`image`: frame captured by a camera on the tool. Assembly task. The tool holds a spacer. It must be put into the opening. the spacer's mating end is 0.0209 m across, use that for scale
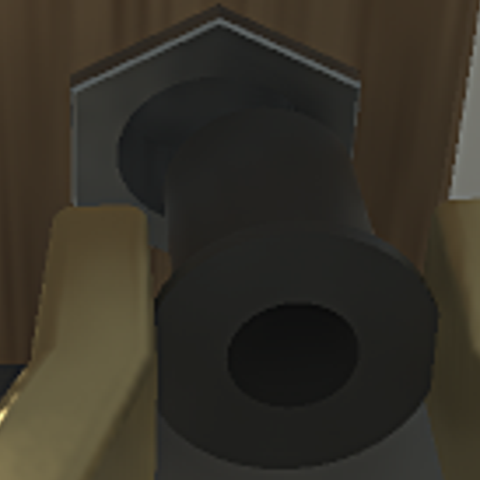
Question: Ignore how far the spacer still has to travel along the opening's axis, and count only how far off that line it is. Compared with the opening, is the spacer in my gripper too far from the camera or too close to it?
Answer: It's too far from the camera.
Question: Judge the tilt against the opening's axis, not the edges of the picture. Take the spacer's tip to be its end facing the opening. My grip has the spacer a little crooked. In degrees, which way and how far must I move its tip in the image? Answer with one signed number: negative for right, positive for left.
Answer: -2°
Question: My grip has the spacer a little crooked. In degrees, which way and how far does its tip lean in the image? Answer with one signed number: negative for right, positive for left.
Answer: 2°
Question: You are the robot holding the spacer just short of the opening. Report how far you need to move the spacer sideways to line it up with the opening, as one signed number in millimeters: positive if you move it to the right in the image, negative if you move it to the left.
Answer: -4.4 mm
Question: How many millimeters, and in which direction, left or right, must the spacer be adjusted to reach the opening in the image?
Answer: 4.4 mm, left
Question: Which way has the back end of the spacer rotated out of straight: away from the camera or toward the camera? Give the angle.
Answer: Toward the camera, 8°
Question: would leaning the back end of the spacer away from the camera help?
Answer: yes
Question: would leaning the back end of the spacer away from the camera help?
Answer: yes
